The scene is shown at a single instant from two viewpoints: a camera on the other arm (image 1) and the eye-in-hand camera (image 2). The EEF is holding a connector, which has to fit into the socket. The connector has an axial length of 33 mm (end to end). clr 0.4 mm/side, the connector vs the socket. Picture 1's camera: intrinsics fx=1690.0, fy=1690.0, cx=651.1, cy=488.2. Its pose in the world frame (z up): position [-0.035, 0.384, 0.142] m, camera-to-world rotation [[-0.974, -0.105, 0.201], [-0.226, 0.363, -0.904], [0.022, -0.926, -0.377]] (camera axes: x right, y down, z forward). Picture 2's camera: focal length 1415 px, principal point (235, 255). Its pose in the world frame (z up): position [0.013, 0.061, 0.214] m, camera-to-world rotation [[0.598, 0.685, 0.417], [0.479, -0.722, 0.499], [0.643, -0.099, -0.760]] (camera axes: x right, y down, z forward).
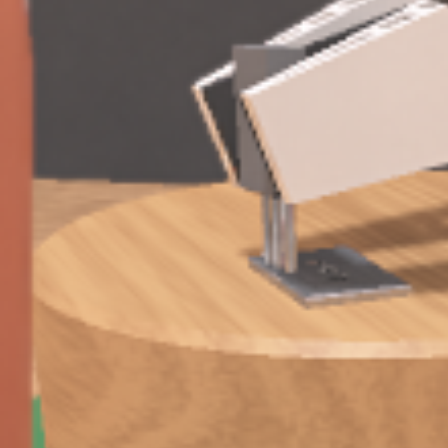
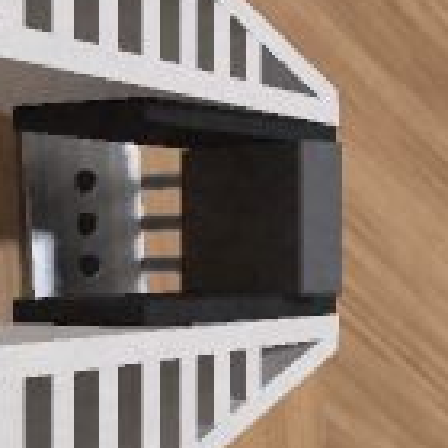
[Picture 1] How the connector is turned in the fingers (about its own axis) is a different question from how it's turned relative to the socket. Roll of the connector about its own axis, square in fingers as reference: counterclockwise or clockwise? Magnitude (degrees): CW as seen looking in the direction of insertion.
0 degrees
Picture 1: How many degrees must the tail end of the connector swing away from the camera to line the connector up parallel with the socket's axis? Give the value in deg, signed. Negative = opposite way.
-6
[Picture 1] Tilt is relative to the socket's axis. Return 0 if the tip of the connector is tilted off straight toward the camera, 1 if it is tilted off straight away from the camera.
0
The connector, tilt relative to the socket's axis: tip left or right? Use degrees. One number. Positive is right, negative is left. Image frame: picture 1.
0
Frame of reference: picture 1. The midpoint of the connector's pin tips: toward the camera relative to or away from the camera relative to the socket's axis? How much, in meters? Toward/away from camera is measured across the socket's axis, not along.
0.0025 m toward
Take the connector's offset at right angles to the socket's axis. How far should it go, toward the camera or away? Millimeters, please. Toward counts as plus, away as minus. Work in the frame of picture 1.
-2.5 mm
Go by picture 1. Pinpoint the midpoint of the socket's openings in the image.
(328, 270)
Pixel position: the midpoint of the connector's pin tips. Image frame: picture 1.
(280, 266)
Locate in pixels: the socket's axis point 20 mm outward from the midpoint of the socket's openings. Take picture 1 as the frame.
(321, 143)
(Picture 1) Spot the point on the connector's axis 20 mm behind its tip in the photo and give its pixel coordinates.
(273, 135)
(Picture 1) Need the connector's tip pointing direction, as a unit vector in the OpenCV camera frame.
[0.00, 0.96, 0.28]
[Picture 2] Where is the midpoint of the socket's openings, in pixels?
(88, 223)
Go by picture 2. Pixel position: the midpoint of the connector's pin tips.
(145, 223)
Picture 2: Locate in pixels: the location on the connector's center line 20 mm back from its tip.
(245, 220)
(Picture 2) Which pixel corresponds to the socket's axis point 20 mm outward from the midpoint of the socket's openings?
(190, 202)
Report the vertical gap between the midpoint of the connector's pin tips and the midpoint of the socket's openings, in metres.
0.0014
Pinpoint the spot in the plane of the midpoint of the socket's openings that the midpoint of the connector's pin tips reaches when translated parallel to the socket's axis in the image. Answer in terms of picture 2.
(139, 224)
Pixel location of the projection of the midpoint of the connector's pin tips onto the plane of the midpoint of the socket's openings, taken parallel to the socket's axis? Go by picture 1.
(281, 275)
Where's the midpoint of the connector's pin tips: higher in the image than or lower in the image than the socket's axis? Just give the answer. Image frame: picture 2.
lower
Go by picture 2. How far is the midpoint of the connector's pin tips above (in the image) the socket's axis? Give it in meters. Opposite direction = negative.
-0.0013
